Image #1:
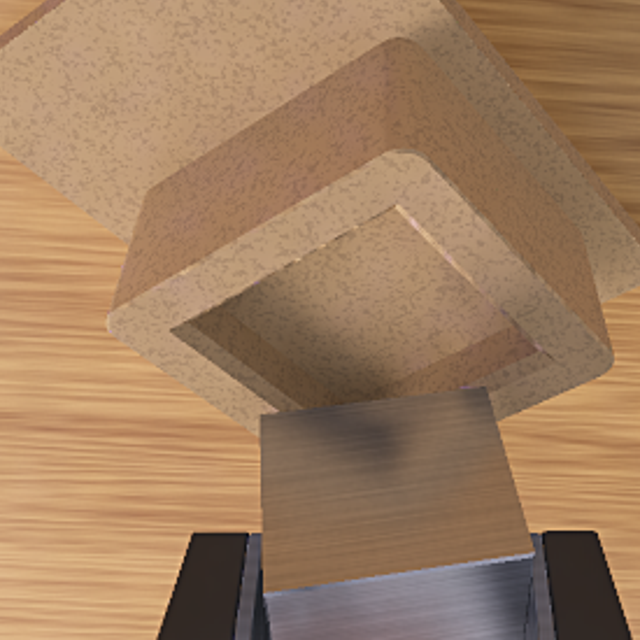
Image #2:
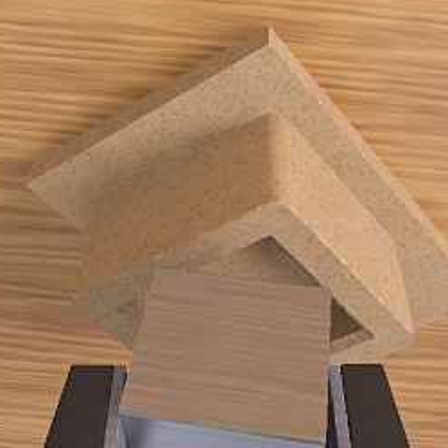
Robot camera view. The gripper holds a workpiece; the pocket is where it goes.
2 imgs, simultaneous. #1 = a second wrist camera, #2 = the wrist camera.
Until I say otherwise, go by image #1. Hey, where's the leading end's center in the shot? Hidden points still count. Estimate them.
(376, 472)
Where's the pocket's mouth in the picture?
(367, 346)
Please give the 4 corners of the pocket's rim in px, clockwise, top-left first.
(185, 332), (394, 217), (541, 360), (345, 450)
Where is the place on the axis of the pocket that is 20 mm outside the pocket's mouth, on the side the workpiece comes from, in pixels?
(366, 484)
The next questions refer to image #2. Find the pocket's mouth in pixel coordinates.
(246, 323)
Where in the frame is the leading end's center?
(242, 322)
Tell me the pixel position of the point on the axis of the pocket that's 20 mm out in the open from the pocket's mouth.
(246, 424)
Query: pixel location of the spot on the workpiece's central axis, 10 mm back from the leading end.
(234, 379)
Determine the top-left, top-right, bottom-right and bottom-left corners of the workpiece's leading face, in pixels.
(156, 265), (331, 288), (318, 374), (166, 352)
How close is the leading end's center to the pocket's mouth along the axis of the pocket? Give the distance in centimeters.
0.97 cm
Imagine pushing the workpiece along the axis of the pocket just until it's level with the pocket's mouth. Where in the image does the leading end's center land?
(242, 276)
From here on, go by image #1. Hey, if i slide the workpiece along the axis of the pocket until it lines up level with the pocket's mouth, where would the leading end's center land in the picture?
(376, 410)
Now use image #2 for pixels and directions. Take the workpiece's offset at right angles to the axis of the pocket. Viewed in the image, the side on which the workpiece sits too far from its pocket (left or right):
Left
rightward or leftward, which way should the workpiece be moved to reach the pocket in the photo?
rightward
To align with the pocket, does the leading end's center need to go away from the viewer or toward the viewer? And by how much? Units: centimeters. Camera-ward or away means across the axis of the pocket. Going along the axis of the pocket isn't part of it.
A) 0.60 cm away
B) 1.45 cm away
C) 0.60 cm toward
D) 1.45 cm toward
B
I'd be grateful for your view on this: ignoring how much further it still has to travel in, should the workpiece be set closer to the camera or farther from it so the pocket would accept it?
farther
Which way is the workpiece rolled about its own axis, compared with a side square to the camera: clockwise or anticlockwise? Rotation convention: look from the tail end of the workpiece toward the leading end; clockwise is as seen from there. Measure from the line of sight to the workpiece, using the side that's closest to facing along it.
anticlockwise
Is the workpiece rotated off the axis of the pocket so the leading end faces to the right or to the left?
right
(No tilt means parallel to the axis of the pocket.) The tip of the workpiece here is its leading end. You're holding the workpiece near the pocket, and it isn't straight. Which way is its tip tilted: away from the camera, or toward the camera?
toward
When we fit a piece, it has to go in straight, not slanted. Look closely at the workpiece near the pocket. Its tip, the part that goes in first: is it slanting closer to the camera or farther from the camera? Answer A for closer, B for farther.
A
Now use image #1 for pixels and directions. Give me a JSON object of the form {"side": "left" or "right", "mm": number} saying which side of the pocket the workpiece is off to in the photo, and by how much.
{"side": "right", "mm": 1.3}
